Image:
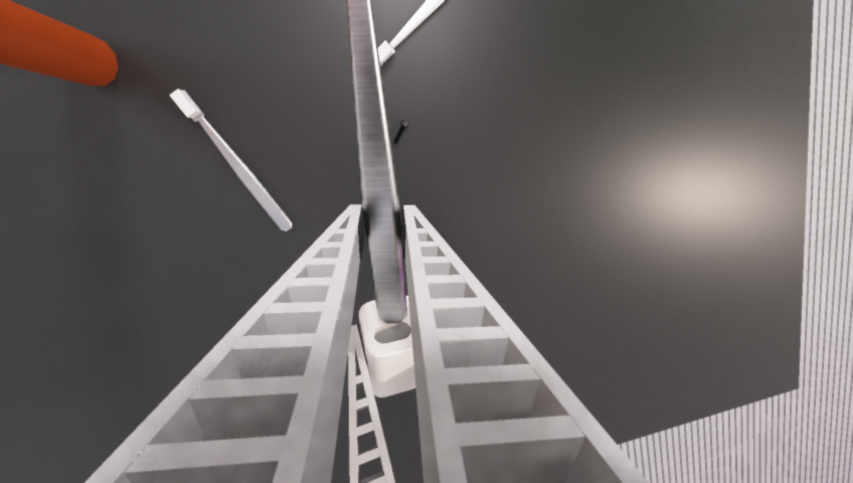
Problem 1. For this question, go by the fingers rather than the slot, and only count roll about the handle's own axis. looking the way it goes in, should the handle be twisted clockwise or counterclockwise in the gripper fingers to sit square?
counterclockwise
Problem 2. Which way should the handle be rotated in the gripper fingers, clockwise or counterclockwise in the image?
Counterclockwise
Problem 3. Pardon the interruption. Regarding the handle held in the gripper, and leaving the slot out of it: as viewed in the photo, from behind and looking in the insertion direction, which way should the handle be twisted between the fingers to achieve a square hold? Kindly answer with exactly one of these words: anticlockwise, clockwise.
anticlockwise
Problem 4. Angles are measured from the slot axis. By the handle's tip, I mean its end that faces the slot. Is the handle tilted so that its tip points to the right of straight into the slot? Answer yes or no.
yes
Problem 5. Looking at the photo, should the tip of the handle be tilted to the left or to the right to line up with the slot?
To the left.
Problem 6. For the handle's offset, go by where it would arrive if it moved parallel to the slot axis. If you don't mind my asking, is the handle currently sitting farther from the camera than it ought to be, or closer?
farther
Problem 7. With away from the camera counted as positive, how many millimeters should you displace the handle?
-3.6 mm
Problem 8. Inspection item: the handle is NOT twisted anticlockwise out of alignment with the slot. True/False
True
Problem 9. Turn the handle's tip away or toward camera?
away
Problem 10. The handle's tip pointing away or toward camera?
toward
